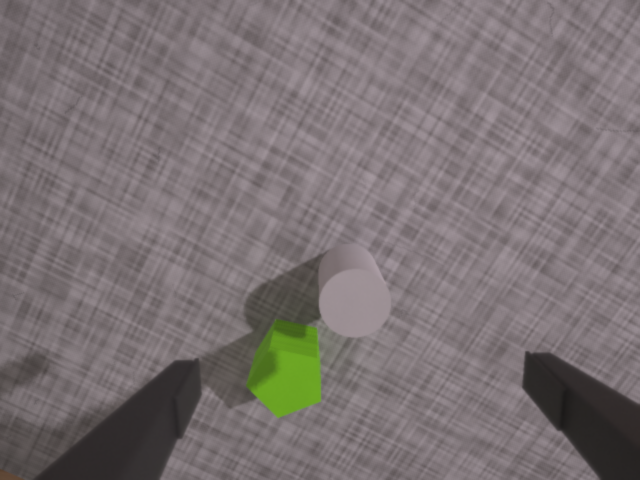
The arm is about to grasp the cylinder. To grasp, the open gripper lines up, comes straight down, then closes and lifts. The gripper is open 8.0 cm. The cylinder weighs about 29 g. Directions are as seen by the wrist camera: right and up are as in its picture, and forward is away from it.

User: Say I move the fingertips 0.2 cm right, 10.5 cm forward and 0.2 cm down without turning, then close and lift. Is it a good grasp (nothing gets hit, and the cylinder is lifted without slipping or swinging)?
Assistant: No

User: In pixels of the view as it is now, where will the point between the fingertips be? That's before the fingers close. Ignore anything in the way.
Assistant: [346, 313]

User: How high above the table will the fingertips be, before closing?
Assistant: 1.9 cm
